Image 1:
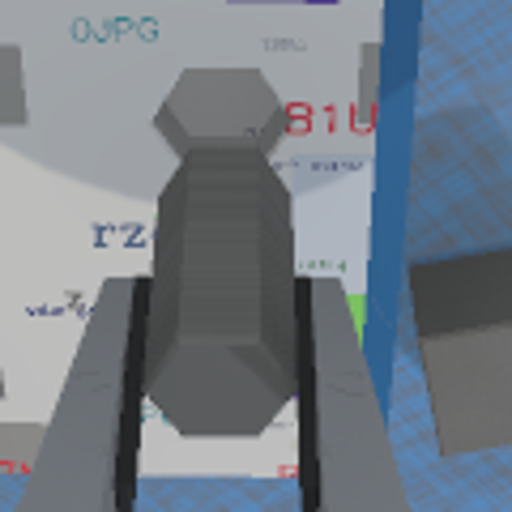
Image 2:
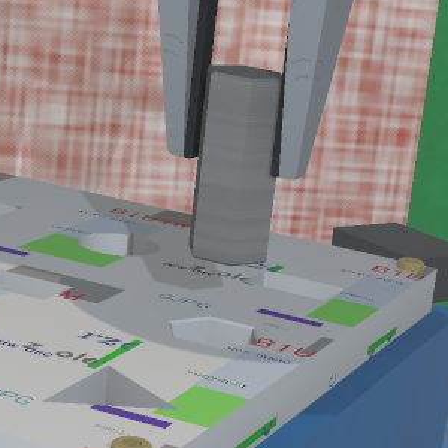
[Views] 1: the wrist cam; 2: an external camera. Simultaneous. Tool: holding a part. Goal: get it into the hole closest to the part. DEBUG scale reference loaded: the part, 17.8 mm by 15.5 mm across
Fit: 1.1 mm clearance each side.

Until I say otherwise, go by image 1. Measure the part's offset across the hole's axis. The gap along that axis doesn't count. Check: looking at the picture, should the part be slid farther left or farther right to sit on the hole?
Farther left
